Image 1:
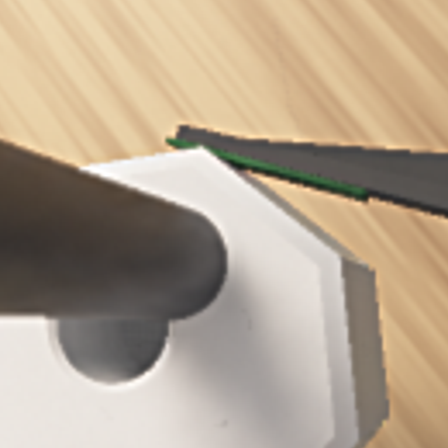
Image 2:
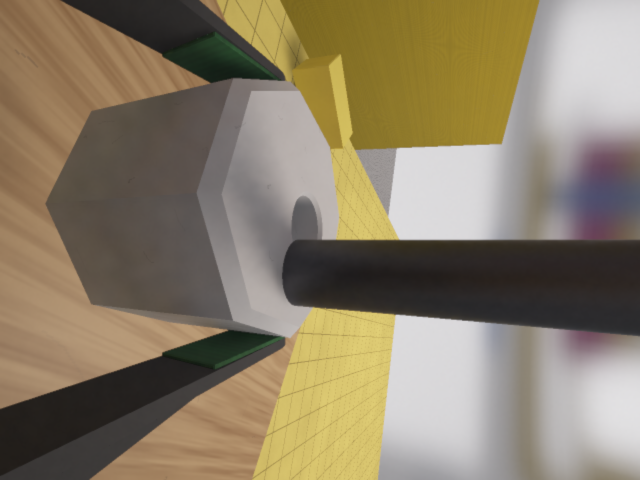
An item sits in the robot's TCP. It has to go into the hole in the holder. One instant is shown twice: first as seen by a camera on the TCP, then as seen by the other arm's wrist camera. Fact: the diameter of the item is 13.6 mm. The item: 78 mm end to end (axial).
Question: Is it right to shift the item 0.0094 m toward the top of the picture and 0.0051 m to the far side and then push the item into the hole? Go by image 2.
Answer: Yes. It's already straight, so go ahead.
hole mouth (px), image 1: [109, 324]
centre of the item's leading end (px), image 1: [171, 262]
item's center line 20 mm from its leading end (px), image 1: [115, 252]
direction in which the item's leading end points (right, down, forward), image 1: [0.37, 0.03, 0.93]
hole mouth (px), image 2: [308, 228]
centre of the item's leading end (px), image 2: [298, 272]
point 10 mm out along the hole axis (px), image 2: [352, 227]
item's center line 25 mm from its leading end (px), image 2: [426, 278]
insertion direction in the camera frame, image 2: [-0.92, 0.00, 0.39]
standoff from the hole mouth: 0.0002 m
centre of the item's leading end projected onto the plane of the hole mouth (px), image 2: [297, 272]
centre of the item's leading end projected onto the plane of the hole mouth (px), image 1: [171, 262]
